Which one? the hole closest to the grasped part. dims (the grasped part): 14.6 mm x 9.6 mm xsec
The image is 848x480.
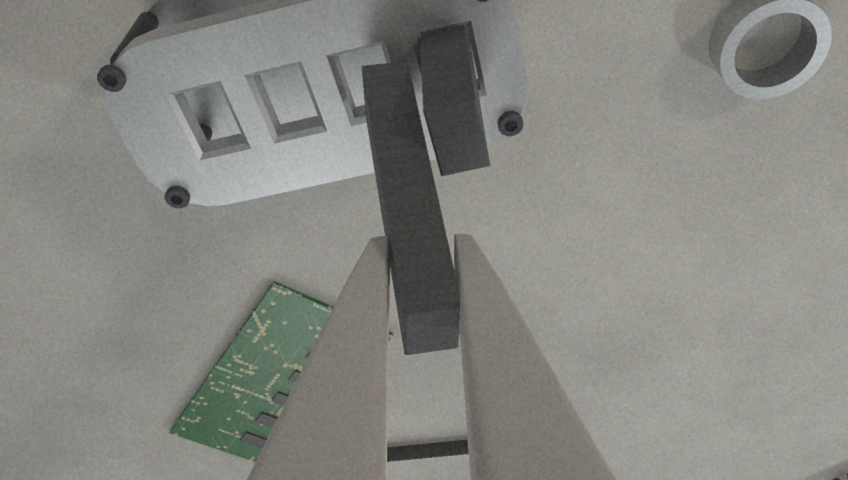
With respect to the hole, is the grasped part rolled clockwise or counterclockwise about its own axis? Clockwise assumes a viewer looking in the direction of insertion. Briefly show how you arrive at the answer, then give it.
Across its tip, its midline runs from (365, 90) to (405, 86)
Matched to the hole, that would run from (366, 93) to (405, 82)
So it's rolled about 12° clockwise
Answer: Clockwise
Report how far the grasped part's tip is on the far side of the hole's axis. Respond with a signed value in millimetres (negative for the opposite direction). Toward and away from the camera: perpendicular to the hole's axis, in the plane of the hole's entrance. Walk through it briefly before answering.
Tip at (385, 88), hole at (367, 85)
Gap along the axis ≈ 3.7 mm
Pushed straight in, it lands at (385, 80)
Its miss has a component of 6.1 px toward the camera
Scale that way ≈ 4.16 px/mm
Offset = 6.1 / 4.16 = 1.5 mm
Answer: -1.5
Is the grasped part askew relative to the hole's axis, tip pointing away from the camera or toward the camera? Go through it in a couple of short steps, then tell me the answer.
Tip at (385, 88)
50 mm back along its center line: (422, 281)
If it were straight, that would be at (380, 233)
The difference has a component of 53.1 px away from the camera
At about 4.52 px/mm, that's 53.1 / 4.52 = 11.7 mm
Its back end leans asin(11.7 / 50) = 14° that way, so its tip points toward the camera
Answer: Toward
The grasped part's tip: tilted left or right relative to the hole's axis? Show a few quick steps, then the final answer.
Tip at (385, 88)
50 mm back along its center line: (422, 281)
If it were straight, that would be at (380, 233)
The difference has a component of 47.4 px right
At about 5.91 px/mm, that's 47.4 / 5.91 = 8.0 mm
Its back end leans asin(8.0 / 50) = 9° that way, so its tip points left
Answer: Left
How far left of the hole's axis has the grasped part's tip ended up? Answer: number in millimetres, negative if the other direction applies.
-4.0
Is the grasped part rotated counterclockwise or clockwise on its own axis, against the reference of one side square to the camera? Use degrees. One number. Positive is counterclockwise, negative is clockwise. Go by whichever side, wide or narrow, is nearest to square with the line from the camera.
-6
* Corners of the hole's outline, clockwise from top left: (332, 58), (381, 47), (399, 110), (354, 120)
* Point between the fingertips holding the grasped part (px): (421, 247)
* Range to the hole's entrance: 17.0 cm
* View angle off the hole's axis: 28°
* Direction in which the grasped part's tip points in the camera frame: [-0.16, -0.79, 0.59]
